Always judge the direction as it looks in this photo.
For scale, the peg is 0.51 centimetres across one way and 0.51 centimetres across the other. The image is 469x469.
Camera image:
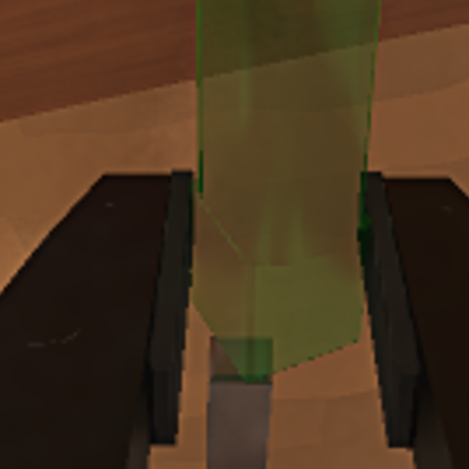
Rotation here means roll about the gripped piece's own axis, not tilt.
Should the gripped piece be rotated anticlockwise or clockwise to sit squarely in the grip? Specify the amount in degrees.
Clockwise, 28 degrees
